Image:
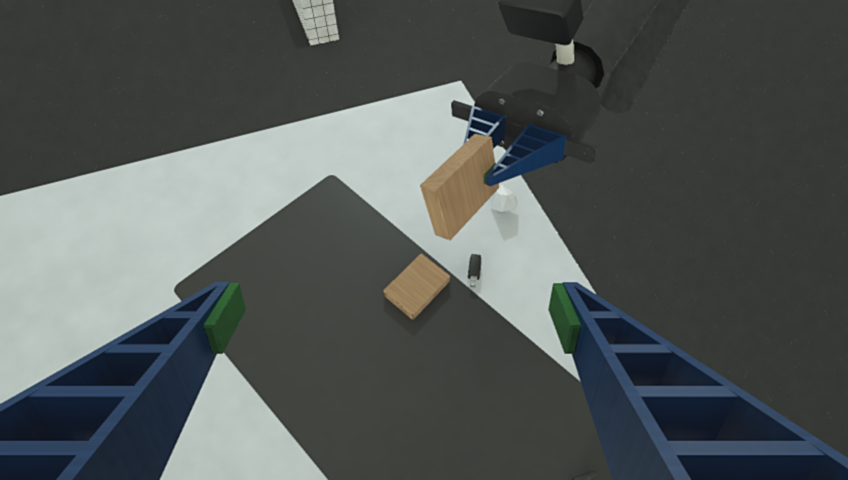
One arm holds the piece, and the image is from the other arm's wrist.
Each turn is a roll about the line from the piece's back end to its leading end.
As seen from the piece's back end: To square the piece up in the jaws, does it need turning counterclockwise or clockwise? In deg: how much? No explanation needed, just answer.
Counterclockwise, 10°
